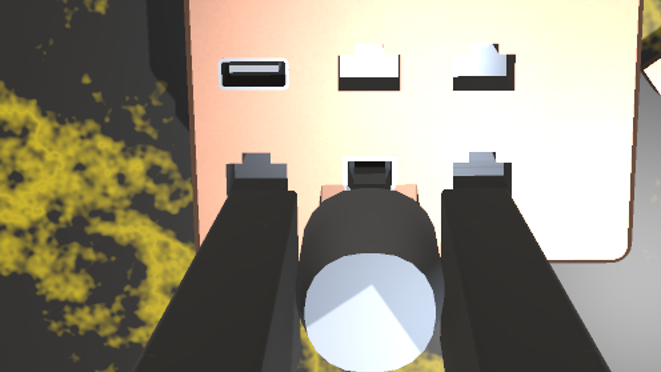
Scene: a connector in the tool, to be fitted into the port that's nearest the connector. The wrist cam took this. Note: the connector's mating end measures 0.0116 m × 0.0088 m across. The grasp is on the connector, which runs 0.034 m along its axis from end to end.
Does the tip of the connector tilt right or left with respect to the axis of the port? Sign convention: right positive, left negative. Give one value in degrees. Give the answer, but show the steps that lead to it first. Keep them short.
Tip at (369, 209)
30 mm back along its center line: (370, 299)
If it were straight, that would be at (369, 301)
The difference has a component of 0.5 px right
At about 10.17 px/mm, that's 0.5 / 10.17 = 0.0 mm
Its back end leans asin(0.0 / 30) = 0° that way
=> 0

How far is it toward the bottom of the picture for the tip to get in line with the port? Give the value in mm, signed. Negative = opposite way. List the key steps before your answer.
Tip at (369, 209), port at (368, 73)
Gap along the axis ≈ 89.4 mm
Pushed straight in, it lands at (369, 73)
Its miss has a component of 0.0 px toward the bottom of the picture
Scale that way ≈ 5.02 px/mm
Offset = 0.0 / 5.02 = 0.0 mm
=> 0.0

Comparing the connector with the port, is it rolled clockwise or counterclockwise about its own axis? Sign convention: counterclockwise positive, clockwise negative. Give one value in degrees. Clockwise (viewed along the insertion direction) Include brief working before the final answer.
Across its tip, its midline runs from (322, 210) to (416, 209)
Matched to the port, that would run from (322, 210) to (416, 209)
So it's rolled about 0°
=> 0

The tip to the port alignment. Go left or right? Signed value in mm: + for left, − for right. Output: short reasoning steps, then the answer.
Tip at (369, 209), port at (368, 73)
Gap along the axis ≈ 89.4 mm
Pushed straight in, it lands at (369, 73)
Its miss has a component of 0.0 px right
Scale that way ≈ 5.1 px/mm
Offset = 0.0 / 5.1 = 0.0 mm
=> 0.0

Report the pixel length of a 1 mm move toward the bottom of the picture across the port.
5.0

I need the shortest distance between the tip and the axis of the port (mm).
0.0
